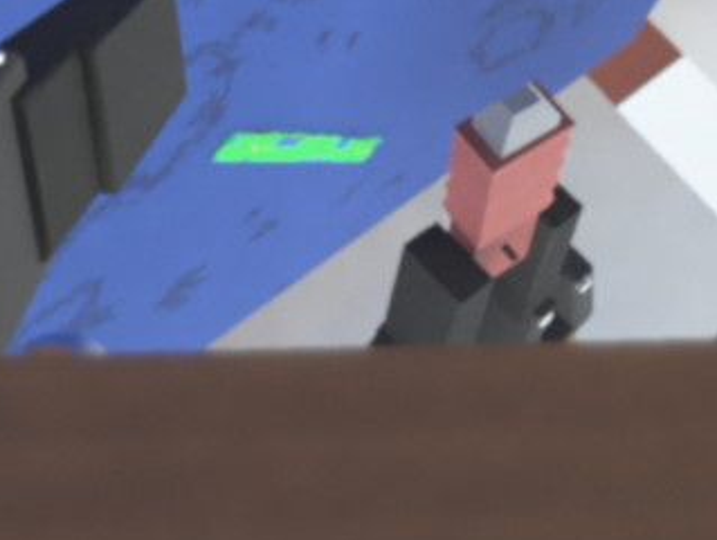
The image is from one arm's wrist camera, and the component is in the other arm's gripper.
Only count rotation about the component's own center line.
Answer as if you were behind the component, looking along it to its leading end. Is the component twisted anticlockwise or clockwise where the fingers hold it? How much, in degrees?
anticlockwise, 6 degrees
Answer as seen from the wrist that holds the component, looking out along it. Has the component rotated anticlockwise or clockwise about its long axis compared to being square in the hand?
anticlockwise
